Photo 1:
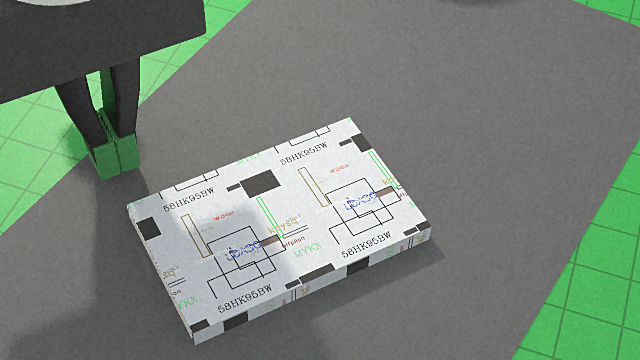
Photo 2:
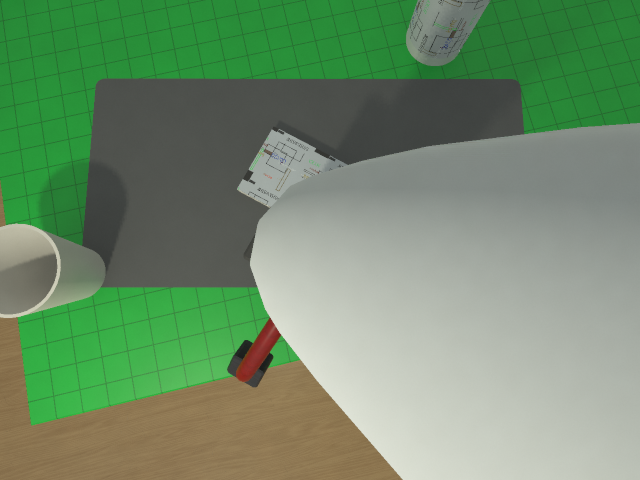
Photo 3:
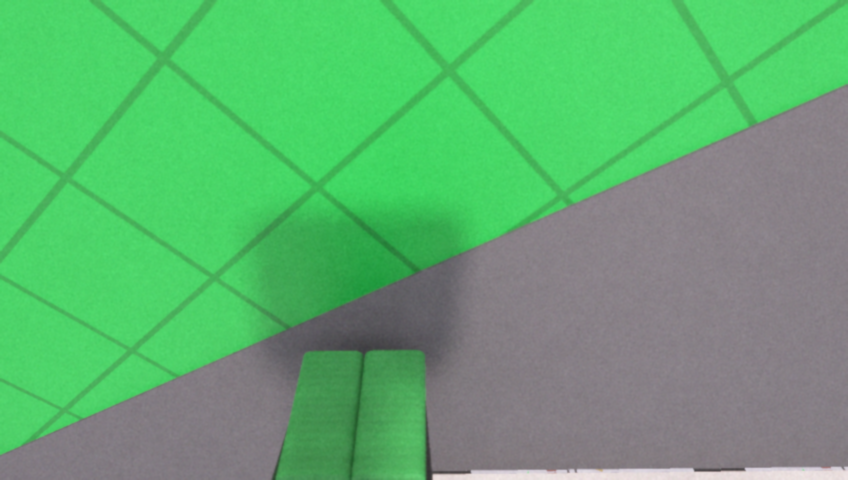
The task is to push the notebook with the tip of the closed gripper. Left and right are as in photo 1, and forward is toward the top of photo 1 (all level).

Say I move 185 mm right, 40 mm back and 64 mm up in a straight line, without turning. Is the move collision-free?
Yes.
